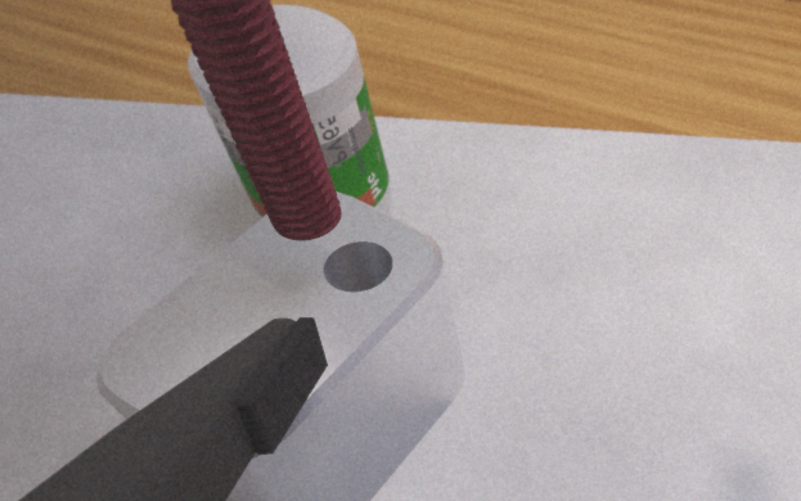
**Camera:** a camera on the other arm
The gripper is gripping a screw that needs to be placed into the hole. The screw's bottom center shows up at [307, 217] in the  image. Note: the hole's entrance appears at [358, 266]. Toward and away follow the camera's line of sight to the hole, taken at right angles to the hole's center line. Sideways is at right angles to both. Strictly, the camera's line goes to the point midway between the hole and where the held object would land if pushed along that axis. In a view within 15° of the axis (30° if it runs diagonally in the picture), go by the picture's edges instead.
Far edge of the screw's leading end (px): [300, 196]
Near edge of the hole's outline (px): [367, 289]
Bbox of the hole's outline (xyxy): [323, 241, 392, 292]
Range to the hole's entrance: 14.7 cm
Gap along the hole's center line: 16.4 mm
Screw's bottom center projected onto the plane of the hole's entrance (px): [333, 281]
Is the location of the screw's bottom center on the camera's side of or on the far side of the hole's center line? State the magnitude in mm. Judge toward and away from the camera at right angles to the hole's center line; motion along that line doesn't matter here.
Camera's side, 2.0 mm
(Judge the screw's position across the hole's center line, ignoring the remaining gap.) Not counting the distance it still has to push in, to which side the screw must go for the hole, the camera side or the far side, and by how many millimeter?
To the far side, 2.0 mm.
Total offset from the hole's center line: 5.8 mm
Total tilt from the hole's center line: 0°
